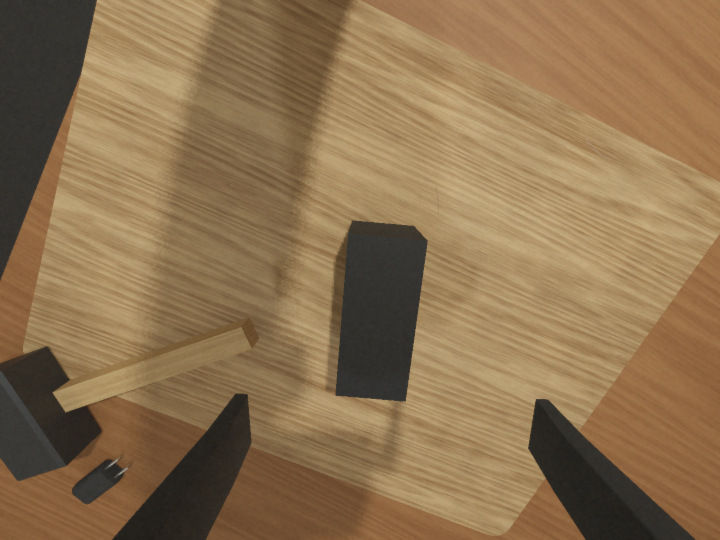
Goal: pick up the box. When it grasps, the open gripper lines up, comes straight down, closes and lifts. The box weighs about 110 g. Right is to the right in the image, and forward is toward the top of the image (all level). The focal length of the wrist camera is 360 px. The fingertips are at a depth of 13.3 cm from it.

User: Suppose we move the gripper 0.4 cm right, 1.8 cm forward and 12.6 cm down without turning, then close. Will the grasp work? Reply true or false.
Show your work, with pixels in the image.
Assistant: Open fingertips: [309, 278] and [459, 280]
Their height above the table: 6.3 cm
Way in: clear.
The fingers overlap it by 0.8 cm from their tips.
Width at the pads: 5.3 cm
Once gripped, the pads press on it about 5° from head-on.
Weight: about 110 g
Center of mass: [377, 305], 3.0 cm horizontally from the middle of where it's gripped
The pads can hold that.
Answer: true

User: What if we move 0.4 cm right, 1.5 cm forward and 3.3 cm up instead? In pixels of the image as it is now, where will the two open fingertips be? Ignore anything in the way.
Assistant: [224, 449] and [609, 457]

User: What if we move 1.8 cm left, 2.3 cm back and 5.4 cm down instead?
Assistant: [251, 388] and [446, 392]

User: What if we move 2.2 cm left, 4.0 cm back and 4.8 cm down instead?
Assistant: [243, 423] and [440, 427]

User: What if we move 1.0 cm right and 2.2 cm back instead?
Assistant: [280, 469] and [550, 475]
